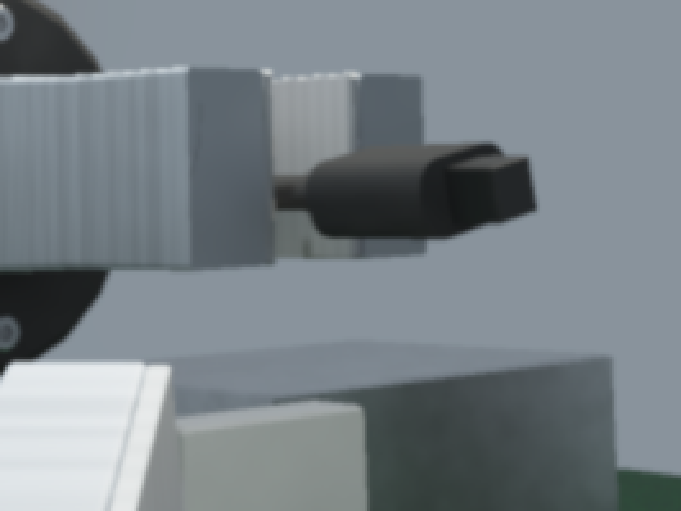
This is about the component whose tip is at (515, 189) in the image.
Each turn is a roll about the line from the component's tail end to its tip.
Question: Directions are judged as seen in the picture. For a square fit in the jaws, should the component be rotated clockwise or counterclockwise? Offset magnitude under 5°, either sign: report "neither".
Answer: Clockwise
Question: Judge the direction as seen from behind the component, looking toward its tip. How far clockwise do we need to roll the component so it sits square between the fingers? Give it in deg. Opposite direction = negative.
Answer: -12
